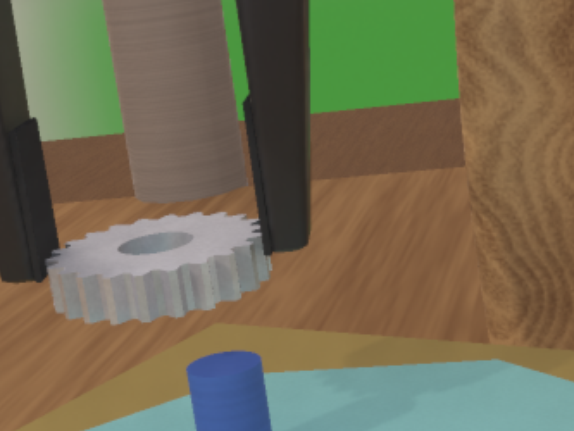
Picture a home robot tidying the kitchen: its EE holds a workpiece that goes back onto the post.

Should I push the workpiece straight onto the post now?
No. Shift the workpiece 8 mm to the right and 11 mm toward the viewer. Then guide it straight on.
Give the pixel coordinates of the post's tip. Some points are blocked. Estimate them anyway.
(223, 363)
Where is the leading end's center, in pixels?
(163, 286)
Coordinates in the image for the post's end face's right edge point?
(261, 357)
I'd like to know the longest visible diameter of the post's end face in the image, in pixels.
76
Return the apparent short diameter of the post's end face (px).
24
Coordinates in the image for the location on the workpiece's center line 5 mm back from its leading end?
(158, 259)
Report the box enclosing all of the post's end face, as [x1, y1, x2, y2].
[186, 351, 261, 377]
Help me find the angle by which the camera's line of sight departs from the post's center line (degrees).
72
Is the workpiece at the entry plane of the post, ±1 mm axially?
no
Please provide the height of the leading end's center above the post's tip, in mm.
12
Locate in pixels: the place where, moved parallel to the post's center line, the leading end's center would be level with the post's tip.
(173, 352)
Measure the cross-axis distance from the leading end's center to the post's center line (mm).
13
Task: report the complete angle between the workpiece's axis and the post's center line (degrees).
1
